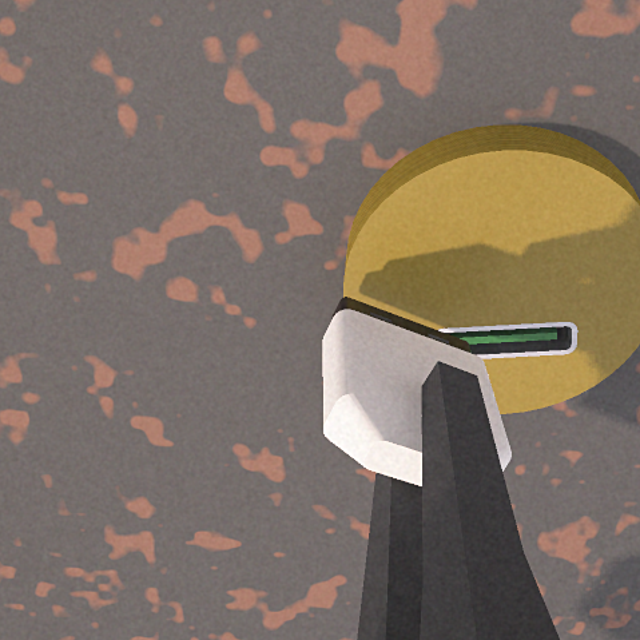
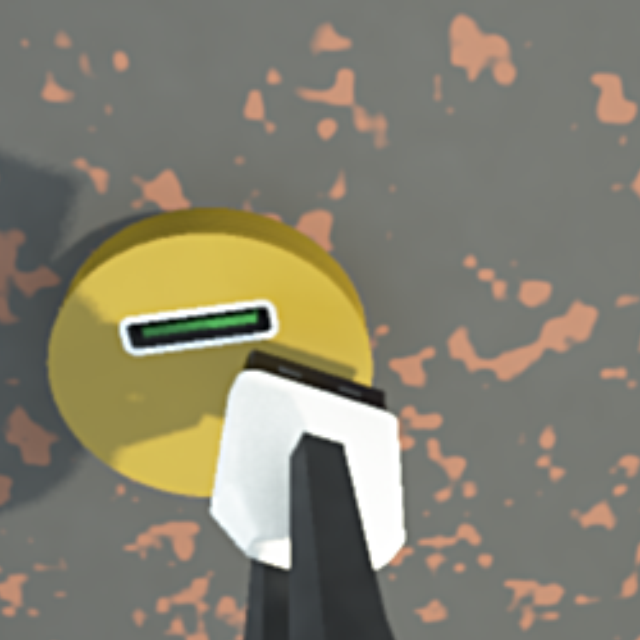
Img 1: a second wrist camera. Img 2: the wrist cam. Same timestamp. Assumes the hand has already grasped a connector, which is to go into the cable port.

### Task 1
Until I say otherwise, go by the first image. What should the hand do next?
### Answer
Tilt the connector's tail end 5 deg to the left and 6 deg away from the viewer, pivoting on its leading end. Twist it 30 deg anticlockwise, as seen from its tail end. Shift the connector 18.7 mm to the right and 10.0 mm away from the viewer. Then slide it straight in.
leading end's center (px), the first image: [401, 330]
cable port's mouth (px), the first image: [504, 341]
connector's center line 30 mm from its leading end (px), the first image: [419, 439]
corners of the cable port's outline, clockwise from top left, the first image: [437, 333], [572, 325], [571, 349], [438, 356]
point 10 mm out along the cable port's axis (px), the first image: [510, 376]
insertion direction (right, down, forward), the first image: [-0.04, -0.50, 0.87]
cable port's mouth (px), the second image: [199, 327]
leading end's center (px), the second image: [314, 379]
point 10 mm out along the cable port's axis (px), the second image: [194, 360]
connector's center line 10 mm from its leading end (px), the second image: [312, 421]
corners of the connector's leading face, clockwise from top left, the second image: [251, 346], [387, 391], [374, 411], [241, 368]
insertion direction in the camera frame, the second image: [-0.04, -0.50, 0.87]
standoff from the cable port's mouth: 7.0 mm
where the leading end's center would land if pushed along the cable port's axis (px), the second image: [313, 356]
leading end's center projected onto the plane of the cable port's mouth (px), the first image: [401, 307]
